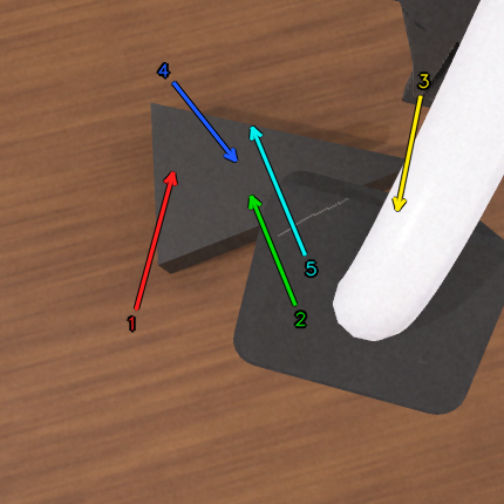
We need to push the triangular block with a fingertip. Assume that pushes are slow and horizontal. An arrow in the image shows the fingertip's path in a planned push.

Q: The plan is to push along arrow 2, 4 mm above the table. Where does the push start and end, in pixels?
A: From [294, 304] to [251, 197]

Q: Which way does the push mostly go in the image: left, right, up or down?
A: up

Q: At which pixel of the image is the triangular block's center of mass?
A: [245, 185]

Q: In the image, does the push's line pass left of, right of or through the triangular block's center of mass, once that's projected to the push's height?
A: Through it

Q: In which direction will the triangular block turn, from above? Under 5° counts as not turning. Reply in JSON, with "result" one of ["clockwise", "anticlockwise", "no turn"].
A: {"result": "no turn"}
